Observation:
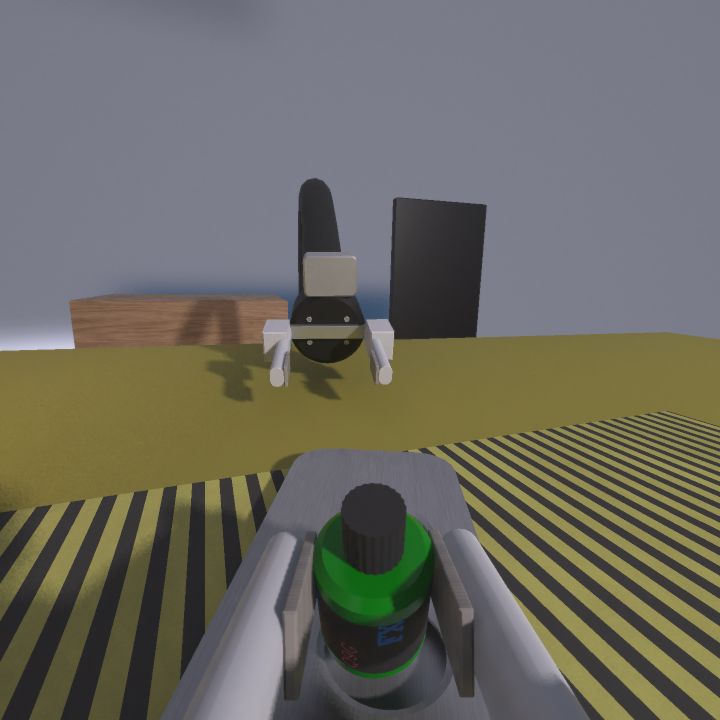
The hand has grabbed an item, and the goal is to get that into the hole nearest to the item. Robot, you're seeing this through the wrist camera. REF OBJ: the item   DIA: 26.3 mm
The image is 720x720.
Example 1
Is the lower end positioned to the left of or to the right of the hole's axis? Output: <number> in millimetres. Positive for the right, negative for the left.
-3
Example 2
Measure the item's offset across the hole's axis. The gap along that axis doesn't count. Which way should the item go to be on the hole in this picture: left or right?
right
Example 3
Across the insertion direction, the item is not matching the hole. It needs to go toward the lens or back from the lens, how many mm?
Toward the lens, 1 mm.
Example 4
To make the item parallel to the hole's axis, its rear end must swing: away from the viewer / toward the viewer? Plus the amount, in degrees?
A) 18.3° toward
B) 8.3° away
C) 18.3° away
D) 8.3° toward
C
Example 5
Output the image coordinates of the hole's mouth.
(385, 642)
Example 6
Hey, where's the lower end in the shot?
(373, 620)
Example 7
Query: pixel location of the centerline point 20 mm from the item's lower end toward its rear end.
(373, 573)
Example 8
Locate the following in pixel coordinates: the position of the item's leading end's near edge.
(371, 672)
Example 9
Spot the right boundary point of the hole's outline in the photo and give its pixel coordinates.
(446, 647)
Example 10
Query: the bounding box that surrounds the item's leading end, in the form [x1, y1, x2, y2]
[329, 577, 417, 671]
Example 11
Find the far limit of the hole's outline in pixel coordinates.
(385, 595)
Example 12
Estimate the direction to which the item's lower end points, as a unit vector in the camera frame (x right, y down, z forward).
[0.02, 0.87, 0.50]
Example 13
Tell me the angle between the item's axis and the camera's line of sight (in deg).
26.6°
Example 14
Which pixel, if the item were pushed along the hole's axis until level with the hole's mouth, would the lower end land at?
(372, 637)
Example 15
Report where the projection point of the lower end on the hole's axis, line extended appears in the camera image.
(385, 625)
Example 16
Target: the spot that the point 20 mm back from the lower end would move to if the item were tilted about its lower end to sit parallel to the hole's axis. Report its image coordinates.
(375, 550)
